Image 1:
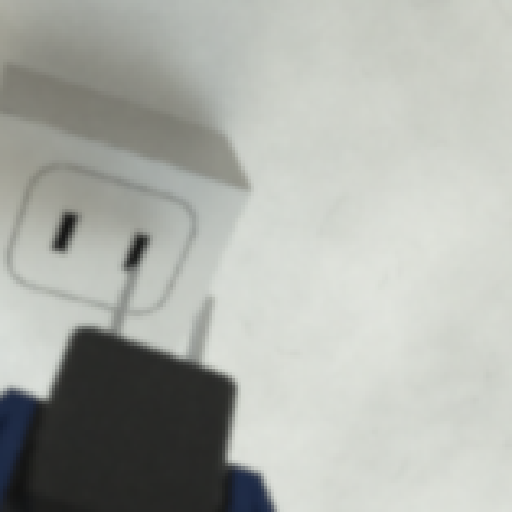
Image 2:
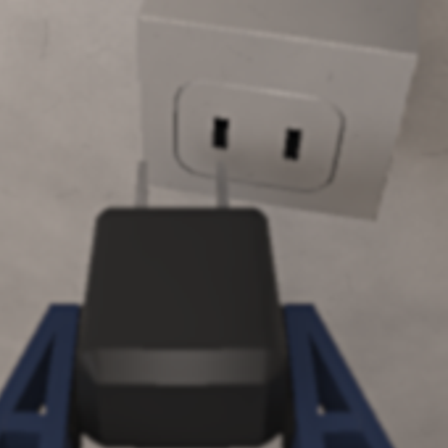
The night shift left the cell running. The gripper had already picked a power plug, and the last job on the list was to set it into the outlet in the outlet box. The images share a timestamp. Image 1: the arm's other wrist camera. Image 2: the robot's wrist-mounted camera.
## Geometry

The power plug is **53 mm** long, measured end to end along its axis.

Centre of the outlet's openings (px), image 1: [100, 242]
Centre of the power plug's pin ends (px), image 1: [167, 294]
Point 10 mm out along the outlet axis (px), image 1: [103, 271]
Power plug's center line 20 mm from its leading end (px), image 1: [144, 382]
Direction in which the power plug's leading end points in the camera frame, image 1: [0.09, -0.67, 0.74]
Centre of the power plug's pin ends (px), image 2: [181, 175]
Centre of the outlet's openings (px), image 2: [256, 139]
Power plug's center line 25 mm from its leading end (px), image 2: [181, 270]
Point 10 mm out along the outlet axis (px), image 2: [247, 180]
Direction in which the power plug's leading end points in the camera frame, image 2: [0.00, -0.44, 0.90]
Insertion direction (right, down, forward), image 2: [0.20, -0.63, 0.75]
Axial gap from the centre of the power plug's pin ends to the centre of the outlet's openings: 11 mm
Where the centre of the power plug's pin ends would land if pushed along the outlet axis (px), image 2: [195, 128]
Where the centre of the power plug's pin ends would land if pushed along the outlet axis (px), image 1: [160, 261]
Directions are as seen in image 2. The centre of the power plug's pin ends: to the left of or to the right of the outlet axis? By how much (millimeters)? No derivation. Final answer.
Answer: Left, 11 mm
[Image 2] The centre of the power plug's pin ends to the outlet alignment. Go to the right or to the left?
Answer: Right
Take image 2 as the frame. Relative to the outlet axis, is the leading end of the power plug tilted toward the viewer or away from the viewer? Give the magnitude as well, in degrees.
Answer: Away, 16 deg
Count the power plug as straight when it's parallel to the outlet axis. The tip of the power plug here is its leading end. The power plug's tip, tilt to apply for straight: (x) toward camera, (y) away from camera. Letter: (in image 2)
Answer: x
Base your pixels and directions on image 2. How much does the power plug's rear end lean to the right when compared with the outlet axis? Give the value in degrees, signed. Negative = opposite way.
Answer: 9
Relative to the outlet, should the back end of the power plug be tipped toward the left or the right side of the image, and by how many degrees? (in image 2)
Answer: Toward the left side, 9 degrees
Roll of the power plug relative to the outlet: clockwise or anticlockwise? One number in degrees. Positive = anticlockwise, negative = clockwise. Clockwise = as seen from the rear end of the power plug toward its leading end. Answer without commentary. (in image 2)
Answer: 2
